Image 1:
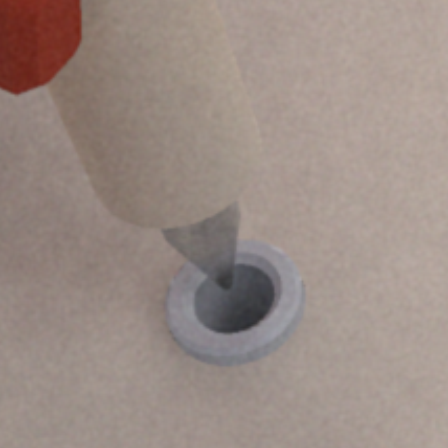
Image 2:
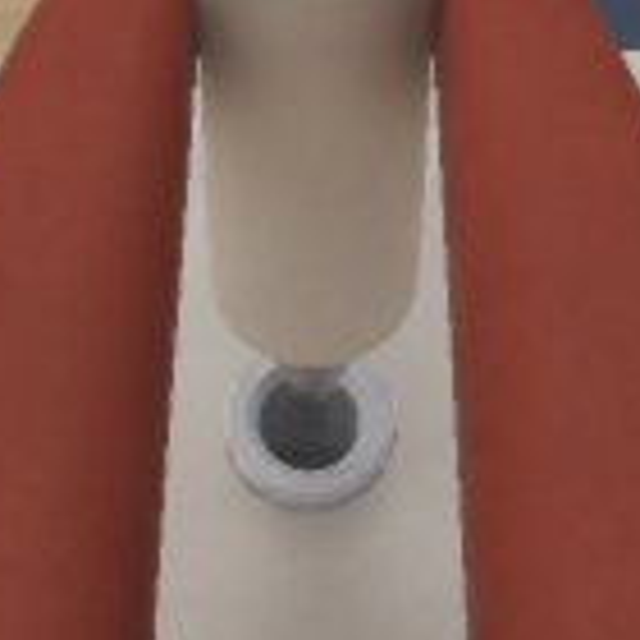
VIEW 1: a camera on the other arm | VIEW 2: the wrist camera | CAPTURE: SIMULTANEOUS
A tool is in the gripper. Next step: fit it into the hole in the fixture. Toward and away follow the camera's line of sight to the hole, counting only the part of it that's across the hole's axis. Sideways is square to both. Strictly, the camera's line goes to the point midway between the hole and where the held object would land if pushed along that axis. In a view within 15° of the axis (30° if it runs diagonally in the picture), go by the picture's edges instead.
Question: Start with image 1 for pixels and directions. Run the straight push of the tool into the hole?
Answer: Yes. It's lined up and straight, so guide it straight in.
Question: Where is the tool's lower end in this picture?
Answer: (226, 285)
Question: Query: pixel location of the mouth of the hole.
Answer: (232, 293)
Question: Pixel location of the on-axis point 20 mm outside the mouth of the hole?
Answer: (168, 136)
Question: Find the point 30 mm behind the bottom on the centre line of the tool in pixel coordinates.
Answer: (125, 30)
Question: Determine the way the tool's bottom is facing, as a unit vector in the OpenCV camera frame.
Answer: [0.06, 0.61, 0.79]
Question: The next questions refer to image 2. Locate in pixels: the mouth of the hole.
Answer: (309, 416)
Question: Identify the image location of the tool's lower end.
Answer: (312, 404)
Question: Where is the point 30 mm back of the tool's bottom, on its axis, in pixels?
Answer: (315, 134)
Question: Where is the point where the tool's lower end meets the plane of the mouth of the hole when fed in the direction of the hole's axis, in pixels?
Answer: (312, 416)
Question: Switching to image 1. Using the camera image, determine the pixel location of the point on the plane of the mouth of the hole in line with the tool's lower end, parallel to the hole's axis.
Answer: (231, 295)
